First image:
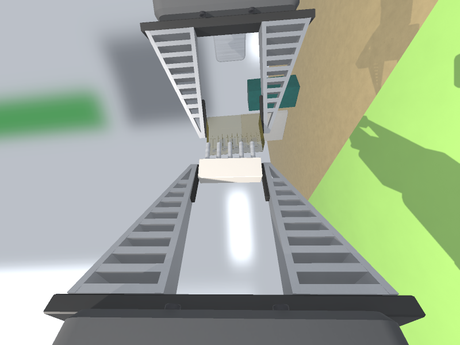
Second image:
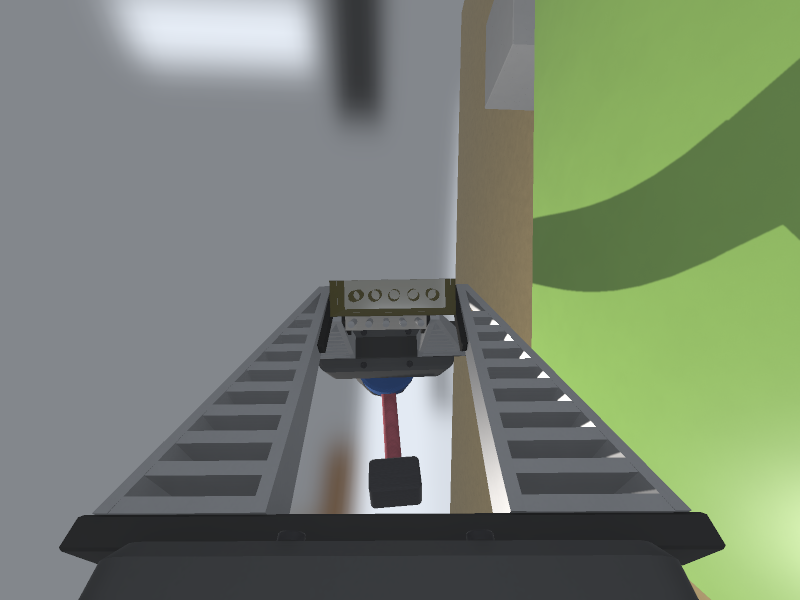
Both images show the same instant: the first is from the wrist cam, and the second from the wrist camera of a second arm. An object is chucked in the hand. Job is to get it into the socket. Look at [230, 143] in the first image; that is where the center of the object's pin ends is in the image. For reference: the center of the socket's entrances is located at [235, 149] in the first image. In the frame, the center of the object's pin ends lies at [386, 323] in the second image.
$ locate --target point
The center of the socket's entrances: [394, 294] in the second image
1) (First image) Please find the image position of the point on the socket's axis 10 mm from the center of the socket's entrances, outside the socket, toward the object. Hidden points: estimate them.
[236, 160]

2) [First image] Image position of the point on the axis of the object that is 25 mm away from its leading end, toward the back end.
[230, 173]

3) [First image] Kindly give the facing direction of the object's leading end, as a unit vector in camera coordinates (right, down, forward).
[0.00, -0.88, 0.47]

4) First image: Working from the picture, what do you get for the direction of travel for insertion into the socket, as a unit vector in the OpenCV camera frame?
[-0.06, -0.90, 0.44]

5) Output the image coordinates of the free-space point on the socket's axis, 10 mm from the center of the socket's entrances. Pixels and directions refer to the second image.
[395, 293]

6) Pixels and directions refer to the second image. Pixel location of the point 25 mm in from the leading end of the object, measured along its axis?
[386, 319]

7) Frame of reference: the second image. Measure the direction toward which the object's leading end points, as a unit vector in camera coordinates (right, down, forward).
[0.04, 0.01, -1.00]

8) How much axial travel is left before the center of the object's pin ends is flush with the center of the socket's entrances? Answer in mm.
2.7 mm

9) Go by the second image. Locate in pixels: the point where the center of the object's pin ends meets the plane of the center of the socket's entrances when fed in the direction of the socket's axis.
[385, 324]

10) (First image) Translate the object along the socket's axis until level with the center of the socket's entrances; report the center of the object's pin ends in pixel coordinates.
[229, 140]

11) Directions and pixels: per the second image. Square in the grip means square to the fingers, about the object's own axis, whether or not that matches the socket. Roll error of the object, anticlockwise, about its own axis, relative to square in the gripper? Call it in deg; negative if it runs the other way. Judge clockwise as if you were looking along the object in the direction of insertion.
0

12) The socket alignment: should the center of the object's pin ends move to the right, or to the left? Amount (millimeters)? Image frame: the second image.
Right, 4.0 mm

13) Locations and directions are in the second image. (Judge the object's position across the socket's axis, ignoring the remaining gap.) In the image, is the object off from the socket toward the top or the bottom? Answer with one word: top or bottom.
bottom

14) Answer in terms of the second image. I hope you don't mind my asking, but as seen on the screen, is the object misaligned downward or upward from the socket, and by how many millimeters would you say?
Downward, 13.8 mm

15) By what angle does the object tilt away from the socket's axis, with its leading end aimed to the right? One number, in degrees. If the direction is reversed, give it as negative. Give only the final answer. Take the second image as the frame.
3

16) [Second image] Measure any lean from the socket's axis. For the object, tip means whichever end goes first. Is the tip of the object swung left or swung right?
It's swung right.

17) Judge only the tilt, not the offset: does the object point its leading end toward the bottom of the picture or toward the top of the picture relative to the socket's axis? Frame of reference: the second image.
Up

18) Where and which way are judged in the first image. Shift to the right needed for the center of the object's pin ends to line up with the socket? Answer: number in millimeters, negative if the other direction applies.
3.9

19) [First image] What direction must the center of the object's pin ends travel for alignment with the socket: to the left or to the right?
Right
